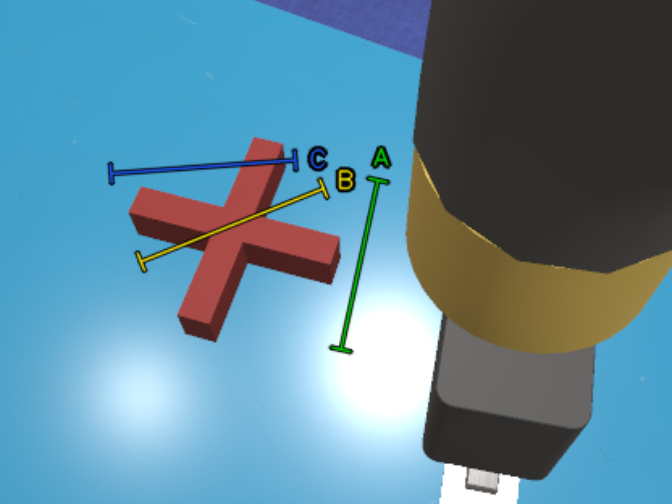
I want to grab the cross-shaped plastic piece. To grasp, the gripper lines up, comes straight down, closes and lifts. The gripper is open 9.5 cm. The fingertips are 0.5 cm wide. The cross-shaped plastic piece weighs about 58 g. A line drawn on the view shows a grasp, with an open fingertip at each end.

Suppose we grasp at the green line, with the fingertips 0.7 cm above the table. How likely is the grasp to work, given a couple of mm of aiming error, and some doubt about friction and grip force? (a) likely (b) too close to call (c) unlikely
c
